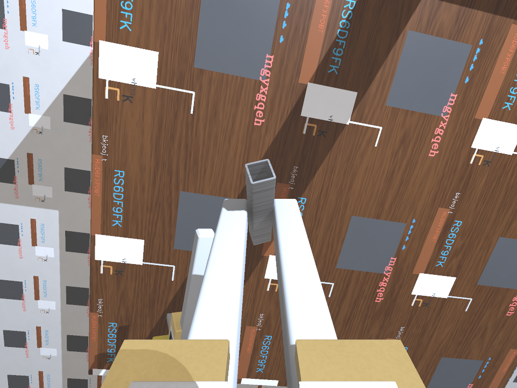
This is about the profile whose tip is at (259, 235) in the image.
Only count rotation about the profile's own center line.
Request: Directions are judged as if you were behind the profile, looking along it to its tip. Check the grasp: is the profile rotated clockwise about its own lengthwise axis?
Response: no
